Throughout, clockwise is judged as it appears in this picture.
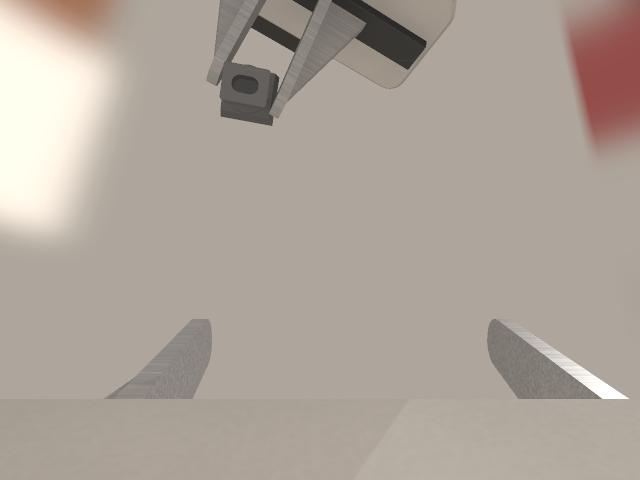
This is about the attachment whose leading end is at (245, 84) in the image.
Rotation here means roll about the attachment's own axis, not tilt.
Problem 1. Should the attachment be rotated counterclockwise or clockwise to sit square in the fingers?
clockwise
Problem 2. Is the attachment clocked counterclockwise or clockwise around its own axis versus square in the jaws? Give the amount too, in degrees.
16.9° counterclockwise
